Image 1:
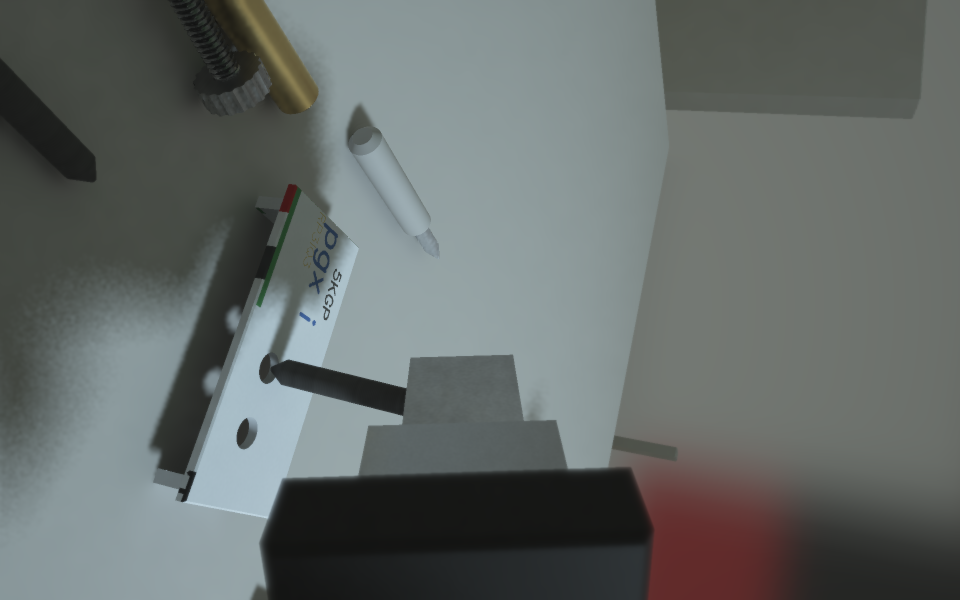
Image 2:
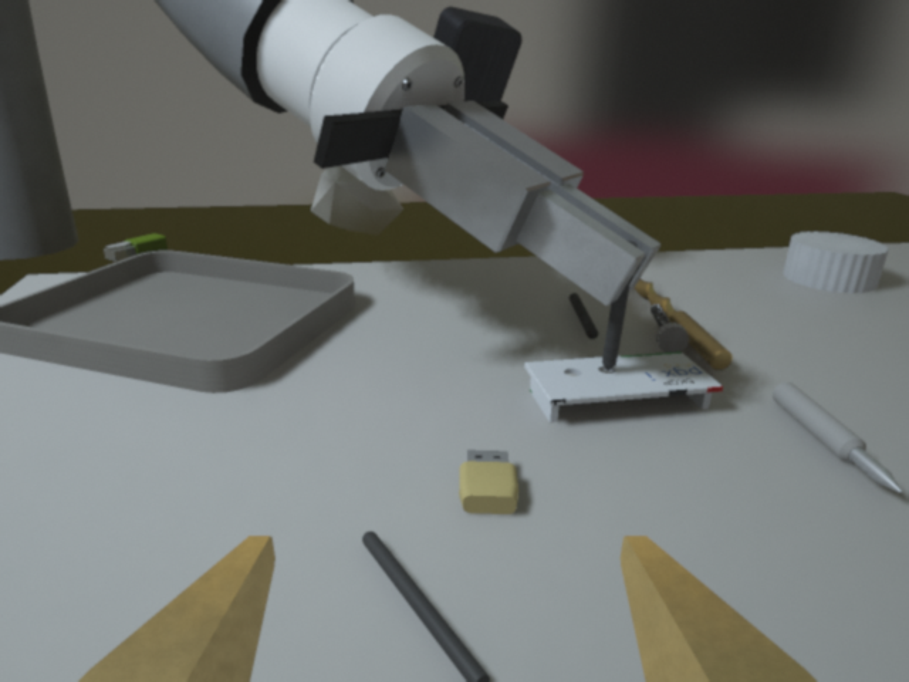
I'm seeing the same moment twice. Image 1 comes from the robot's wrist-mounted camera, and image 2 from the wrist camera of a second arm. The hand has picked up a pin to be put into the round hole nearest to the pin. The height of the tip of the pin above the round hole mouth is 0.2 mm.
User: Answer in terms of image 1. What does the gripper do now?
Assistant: Swing the pin's tail end 3° up in the image and 7° closer to the camera, pivoting on its tip. Shift the pin 0.7 mm closer to the camera. Then guide it straight in.
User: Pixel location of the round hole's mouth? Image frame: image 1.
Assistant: [269, 368]
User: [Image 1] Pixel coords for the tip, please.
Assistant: [271, 368]
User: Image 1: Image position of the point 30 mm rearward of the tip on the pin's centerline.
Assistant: [394, 399]
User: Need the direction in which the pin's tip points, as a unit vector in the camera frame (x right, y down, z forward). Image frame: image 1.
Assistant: [-0.95, -0.20, 0.24]
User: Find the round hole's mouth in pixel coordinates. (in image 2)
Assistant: [606, 369]
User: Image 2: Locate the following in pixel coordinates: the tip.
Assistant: [607, 370]
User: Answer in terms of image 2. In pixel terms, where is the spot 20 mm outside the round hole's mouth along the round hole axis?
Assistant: [612, 324]
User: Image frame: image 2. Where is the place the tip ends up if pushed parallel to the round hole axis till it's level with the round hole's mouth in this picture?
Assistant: [607, 370]
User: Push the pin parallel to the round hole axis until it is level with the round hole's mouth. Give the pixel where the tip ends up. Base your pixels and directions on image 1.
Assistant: [271, 368]
